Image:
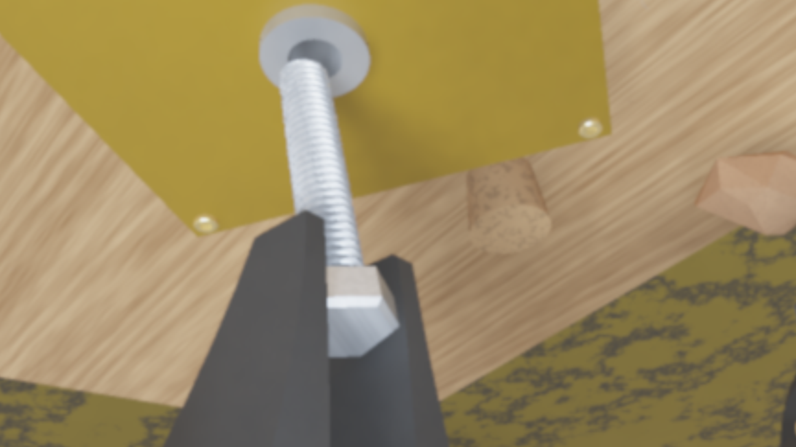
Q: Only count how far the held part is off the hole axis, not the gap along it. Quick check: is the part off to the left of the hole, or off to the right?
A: It's off to the left.

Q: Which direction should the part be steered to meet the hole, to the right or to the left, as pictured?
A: It should be steered to the right.

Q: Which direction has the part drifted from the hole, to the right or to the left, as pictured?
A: It has drifted to the left.

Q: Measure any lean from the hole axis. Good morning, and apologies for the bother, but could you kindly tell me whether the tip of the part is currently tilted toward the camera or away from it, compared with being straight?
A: Away

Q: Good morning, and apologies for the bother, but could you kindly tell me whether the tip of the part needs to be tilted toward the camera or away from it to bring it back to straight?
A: Toward

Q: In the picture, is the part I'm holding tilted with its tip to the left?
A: Yes

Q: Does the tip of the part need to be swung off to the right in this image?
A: Yes.

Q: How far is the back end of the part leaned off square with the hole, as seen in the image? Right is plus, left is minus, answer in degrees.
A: 5°

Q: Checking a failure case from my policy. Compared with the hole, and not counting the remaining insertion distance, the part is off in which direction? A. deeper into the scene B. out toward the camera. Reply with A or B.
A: A

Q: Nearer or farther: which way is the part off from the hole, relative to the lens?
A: Farther
